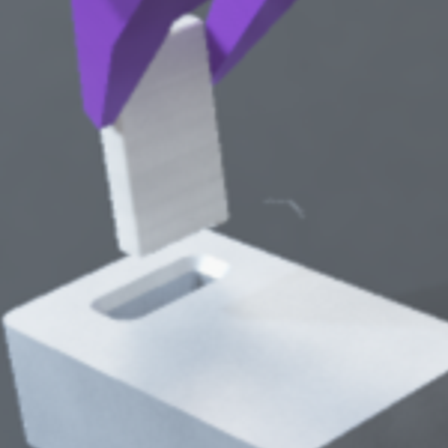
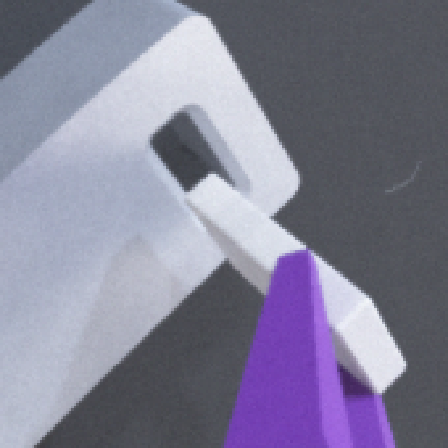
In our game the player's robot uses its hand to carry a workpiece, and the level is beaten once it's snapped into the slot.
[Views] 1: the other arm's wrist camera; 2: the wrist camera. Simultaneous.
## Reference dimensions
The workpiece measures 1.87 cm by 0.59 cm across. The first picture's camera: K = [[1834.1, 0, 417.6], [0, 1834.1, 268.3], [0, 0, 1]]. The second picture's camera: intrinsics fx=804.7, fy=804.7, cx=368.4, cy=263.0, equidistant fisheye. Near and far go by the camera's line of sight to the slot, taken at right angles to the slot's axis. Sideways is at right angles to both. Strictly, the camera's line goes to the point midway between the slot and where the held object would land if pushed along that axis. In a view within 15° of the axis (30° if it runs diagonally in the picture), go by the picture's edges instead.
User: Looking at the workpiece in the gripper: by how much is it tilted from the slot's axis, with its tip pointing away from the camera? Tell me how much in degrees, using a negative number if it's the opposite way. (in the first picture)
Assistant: 0.0
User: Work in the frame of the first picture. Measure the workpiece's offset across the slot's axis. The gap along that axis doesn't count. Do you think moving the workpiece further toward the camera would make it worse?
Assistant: Yes
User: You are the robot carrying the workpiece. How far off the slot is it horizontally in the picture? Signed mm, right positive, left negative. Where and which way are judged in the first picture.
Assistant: +4 mm
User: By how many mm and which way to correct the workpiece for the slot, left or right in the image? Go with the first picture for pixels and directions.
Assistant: 4 mm left
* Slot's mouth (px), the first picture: [161, 286]
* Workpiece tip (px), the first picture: [175, 235]
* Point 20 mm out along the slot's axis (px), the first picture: [145, 177]
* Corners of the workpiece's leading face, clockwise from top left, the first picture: [123, 250], [207, 212], [226, 220], [142, 258]
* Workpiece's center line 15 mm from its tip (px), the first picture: [163, 151]
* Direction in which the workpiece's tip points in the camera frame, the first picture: [0.07, 0.89, 0.45]
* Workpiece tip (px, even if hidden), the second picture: [222, 221]
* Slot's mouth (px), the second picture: [201, 171]
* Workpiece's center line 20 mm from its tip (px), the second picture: [302, 289]
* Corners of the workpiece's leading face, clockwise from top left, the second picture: [185, 196], [210, 174], [257, 243], [234, 263]
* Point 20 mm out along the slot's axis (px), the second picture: [273, 230]
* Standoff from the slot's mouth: 10 mm
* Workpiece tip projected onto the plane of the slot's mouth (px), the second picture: [190, 192]
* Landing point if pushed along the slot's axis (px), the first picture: [183, 288]
